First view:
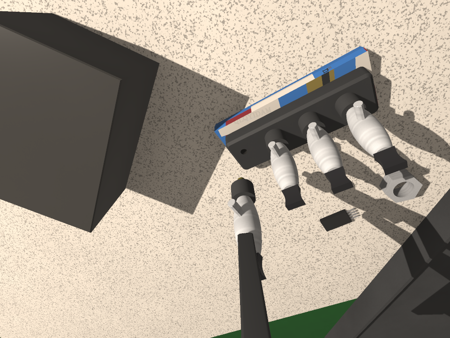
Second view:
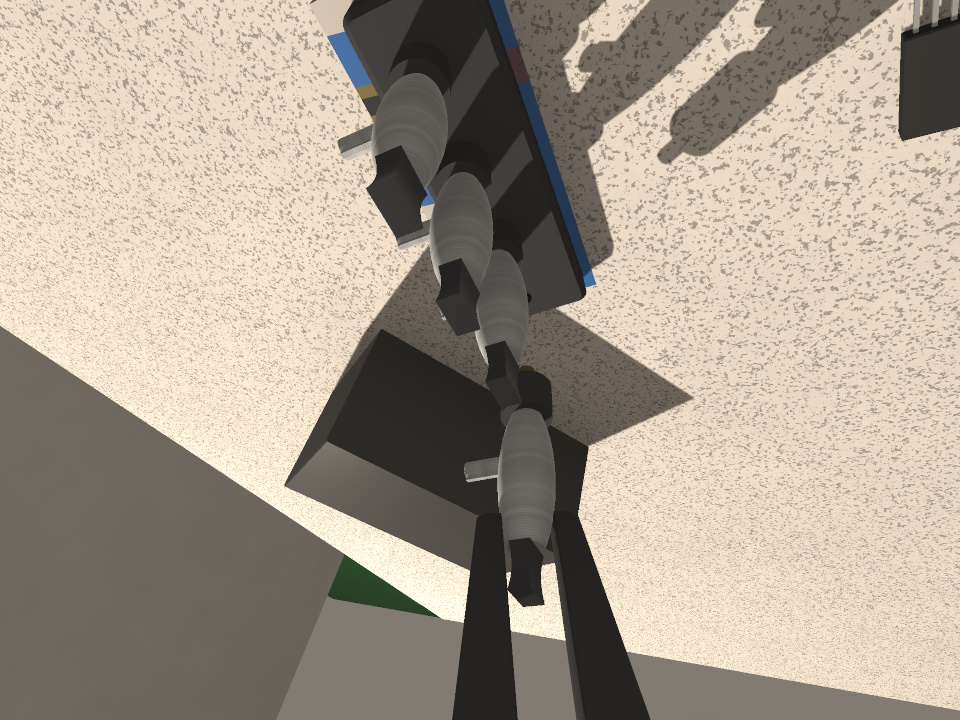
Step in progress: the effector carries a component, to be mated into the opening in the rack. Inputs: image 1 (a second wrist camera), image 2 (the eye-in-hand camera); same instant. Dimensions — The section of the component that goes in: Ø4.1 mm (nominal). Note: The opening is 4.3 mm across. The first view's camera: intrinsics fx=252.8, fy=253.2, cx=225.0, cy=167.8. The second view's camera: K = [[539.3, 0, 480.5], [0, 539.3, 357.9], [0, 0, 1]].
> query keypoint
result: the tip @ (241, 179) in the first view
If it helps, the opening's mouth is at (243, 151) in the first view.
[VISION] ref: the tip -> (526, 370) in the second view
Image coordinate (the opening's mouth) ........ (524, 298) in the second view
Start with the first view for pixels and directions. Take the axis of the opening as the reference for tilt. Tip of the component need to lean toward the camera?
Yes

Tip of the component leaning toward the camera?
No
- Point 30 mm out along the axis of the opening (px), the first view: (249, 187)
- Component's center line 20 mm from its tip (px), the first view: (244, 207)
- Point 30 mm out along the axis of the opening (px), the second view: (531, 377)
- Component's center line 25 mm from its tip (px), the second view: (526, 451)
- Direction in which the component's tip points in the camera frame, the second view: [0.06, -0.71, 0.70]
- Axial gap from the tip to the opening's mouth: 24.1 mm
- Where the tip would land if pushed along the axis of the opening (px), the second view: (521, 308)
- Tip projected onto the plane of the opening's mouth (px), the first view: (237, 151)

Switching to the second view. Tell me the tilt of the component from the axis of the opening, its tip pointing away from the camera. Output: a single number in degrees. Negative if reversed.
1
